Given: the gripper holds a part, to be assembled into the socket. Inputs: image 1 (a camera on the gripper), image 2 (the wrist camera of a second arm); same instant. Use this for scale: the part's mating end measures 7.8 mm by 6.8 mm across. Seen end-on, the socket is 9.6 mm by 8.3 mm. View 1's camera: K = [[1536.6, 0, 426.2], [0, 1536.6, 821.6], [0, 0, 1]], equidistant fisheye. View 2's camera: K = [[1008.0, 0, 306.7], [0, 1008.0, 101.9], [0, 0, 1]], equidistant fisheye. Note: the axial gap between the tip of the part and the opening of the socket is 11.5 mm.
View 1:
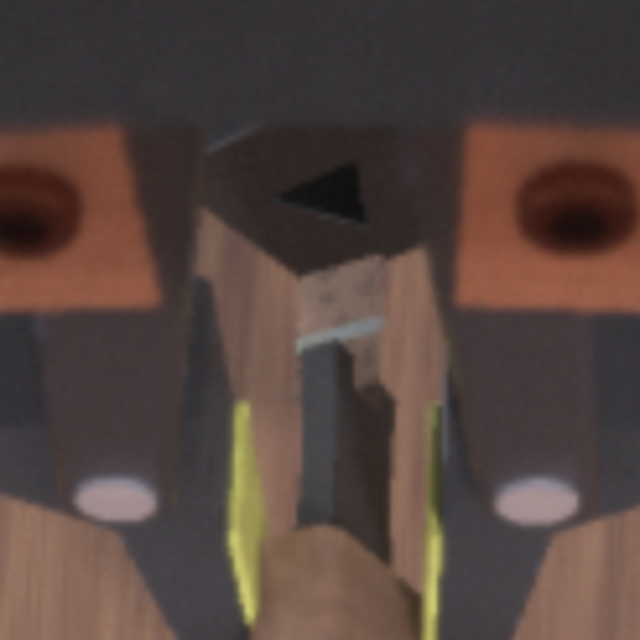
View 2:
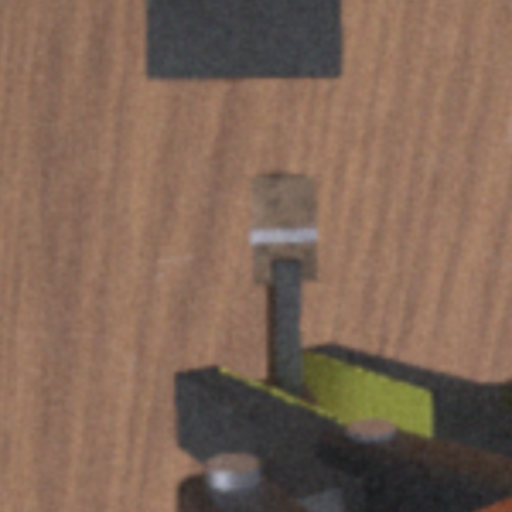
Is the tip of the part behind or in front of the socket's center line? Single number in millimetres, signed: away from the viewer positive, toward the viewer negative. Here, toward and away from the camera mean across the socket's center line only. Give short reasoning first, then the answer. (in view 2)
View 2: tip at (280, 174), socket at (247, 79)
View 1: tip at (353, 278), socket at (330, 196)
Let g be the gap along the axis, d the offset away from view 2's camera, and s the offset to the right in view 2
s ≈ 3.8 mm
In view 2 it looks 11.5 mm out along the axis: 1.0 g = 11.5
In view 1 it looks 2.3 mm across the axis (right is positive): 0.61 d + 0.8 s = 2.3
Solving: g = 11.5 mm, d = -1.2 mm
Final answer: -1.2
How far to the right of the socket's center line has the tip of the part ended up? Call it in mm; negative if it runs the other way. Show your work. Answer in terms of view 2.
Tip at (280, 174), socket at (247, 79)
Gap along the axis ≈ 11.5 mm
Pushed straight in, it lands at (279, 78)
Its miss has a component of 32.0 px to the right
Scale that way ≈ 8.35 px/mm
Offset = 32.0 / 8.35 = 3.8 mm
Final answer: 3.8
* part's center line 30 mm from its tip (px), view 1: (344, 601)
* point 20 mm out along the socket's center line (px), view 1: (322, 382)
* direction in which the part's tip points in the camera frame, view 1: [0.01, -0.97, 0.26]
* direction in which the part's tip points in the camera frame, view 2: [-0.01, -1.00, -0.02]
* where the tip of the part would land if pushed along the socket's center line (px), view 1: (357, 174)
